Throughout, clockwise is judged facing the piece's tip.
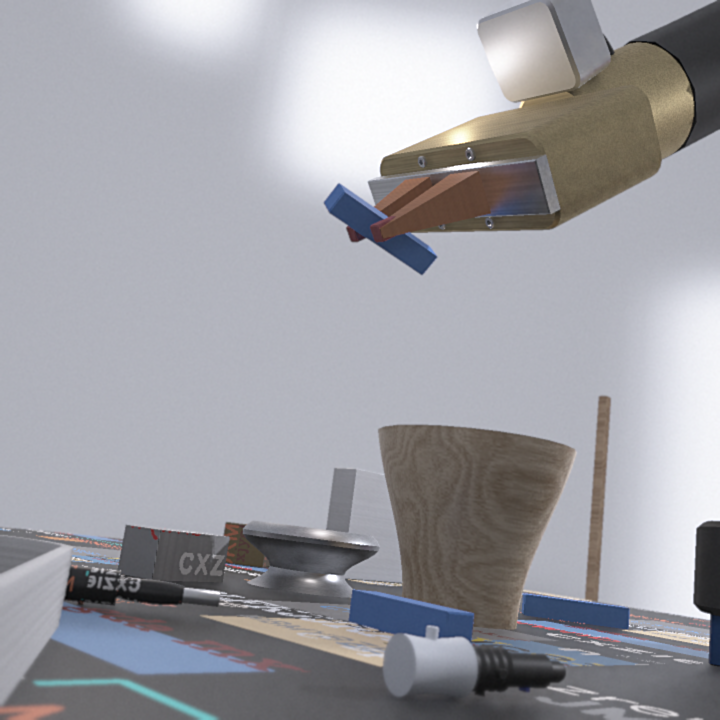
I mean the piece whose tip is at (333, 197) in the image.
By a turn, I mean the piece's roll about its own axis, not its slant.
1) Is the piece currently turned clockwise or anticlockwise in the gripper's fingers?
Clockwise

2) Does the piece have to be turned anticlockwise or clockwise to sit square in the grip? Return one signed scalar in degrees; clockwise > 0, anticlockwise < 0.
-28.2
